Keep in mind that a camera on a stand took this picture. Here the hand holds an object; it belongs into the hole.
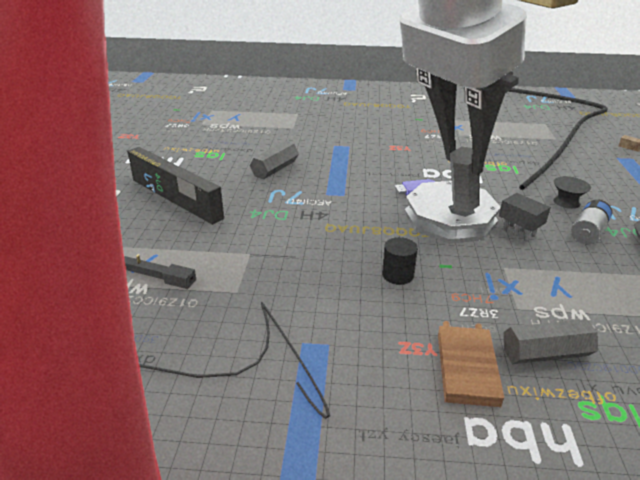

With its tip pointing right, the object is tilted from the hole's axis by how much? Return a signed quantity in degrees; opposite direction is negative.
+8
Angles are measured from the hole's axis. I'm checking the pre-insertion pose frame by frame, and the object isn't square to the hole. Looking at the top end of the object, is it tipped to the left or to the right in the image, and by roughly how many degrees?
To the left, about 8°
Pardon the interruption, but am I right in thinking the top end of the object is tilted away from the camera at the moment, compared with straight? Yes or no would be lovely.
No
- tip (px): [465, 203]
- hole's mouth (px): [461, 209]
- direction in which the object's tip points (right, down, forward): [0.20, 0.69, 0.70]
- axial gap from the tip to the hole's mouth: 6.8 mm
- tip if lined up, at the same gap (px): [462, 203]
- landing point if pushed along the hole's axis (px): [464, 209]
